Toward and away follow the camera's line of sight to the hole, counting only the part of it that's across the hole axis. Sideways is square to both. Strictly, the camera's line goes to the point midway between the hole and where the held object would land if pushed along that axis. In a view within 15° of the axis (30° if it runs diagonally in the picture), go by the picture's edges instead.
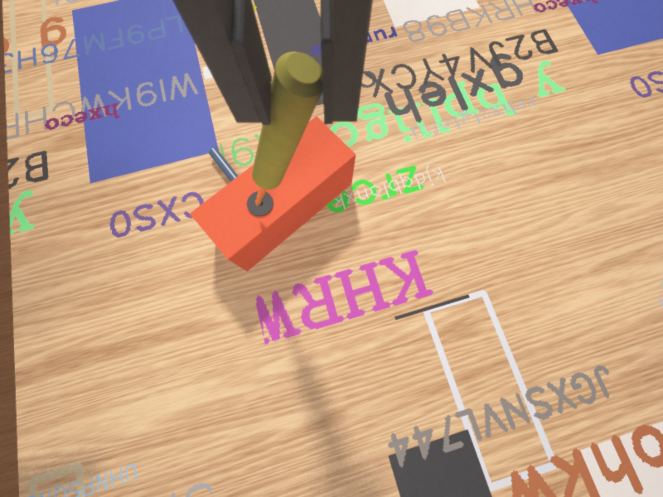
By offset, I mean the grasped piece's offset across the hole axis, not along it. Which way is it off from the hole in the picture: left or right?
Left
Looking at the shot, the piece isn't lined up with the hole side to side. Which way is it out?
Left
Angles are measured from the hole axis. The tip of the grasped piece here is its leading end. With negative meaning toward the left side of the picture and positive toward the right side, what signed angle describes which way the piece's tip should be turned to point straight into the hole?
+16°
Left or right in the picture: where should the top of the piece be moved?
Left
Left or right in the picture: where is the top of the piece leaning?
Right
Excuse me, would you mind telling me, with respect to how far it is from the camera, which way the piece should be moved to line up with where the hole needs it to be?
Farther from the camera
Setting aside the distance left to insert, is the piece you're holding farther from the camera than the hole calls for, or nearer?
Nearer
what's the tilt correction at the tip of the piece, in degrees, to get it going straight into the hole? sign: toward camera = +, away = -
+12°
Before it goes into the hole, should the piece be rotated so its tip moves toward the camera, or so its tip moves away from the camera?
It should be rotated so its tip moves toward the camera.
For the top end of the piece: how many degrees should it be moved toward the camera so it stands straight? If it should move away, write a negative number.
-12°
